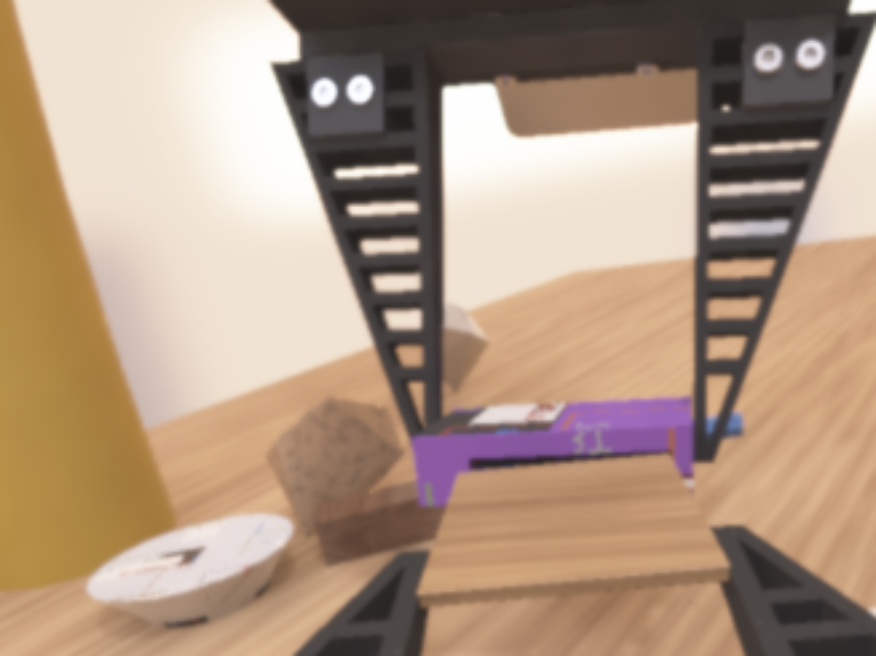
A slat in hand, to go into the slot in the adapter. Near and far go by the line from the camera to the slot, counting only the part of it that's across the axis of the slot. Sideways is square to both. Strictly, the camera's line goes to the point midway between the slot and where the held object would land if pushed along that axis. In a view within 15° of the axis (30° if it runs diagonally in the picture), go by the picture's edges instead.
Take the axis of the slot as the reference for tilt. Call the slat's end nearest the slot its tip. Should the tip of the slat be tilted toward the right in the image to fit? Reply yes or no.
yes
